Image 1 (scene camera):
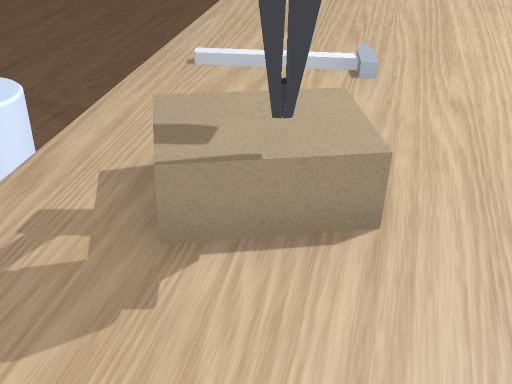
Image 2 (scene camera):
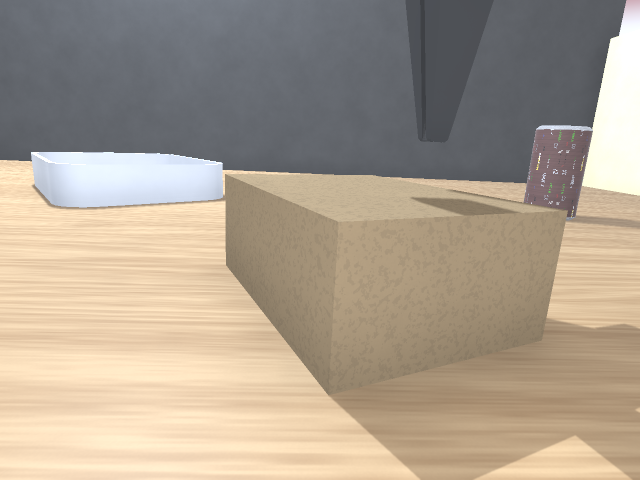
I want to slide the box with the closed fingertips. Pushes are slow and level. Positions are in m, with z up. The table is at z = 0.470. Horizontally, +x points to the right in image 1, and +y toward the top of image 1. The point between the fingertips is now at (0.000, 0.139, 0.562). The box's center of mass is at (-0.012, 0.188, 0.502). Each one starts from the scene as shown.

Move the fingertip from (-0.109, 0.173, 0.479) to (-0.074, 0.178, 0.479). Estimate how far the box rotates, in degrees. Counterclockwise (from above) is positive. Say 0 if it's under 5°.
0

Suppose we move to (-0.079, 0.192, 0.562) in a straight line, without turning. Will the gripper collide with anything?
No

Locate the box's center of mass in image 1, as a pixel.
(261, 158)
